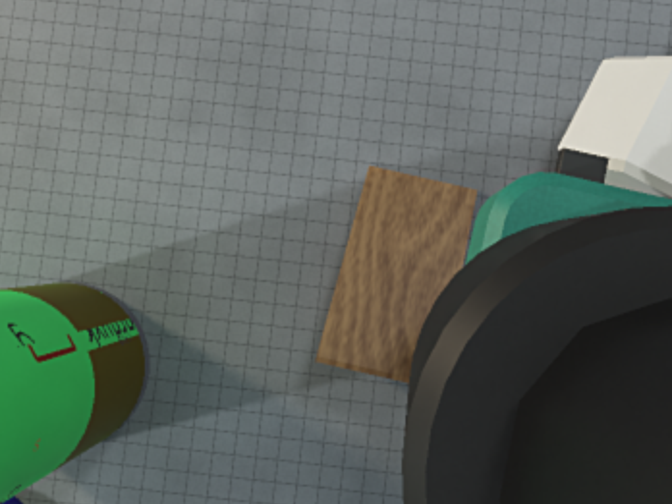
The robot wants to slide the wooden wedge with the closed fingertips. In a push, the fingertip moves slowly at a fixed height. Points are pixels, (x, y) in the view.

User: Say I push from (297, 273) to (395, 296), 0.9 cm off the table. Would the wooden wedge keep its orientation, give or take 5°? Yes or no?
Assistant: Yes
